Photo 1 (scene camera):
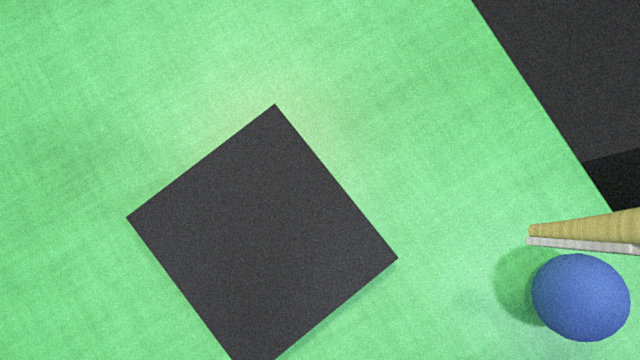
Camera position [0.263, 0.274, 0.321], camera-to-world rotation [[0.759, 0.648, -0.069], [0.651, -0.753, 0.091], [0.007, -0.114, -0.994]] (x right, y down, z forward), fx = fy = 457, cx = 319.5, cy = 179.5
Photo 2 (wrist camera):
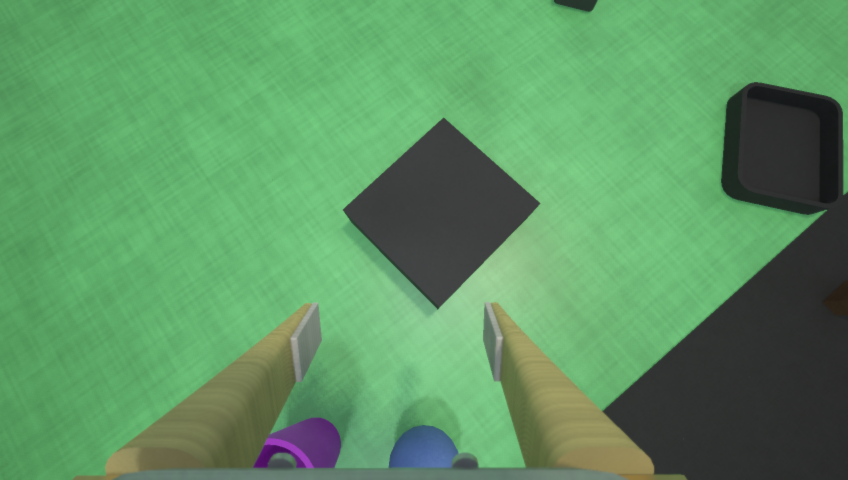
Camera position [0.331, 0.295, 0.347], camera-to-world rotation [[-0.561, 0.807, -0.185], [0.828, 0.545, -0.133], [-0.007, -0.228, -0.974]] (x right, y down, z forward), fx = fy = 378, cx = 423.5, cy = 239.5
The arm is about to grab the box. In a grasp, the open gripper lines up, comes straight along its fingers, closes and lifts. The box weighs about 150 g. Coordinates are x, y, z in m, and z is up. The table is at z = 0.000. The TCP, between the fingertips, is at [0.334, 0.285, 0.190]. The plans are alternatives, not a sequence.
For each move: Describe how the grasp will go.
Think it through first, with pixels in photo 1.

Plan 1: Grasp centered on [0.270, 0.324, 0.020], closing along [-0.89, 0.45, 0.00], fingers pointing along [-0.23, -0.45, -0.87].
Open fingertips: [354, 135] and [393, 227]
Their height above the table: 0.020 m
Way in: clear.
Between the pads: nothing. They close 0.007 m to the side of it.
Answer: The fingers miss it, and close on air.

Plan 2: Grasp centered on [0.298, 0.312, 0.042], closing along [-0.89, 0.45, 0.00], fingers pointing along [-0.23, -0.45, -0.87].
Open fingertips: [378, 171] and [422, 272]
Their height above the table: 0.042 m
Way in: clear.
Between the pads: nothing. They close 0.005 m short of it.
Answer: The fingers miss it, and close on air.
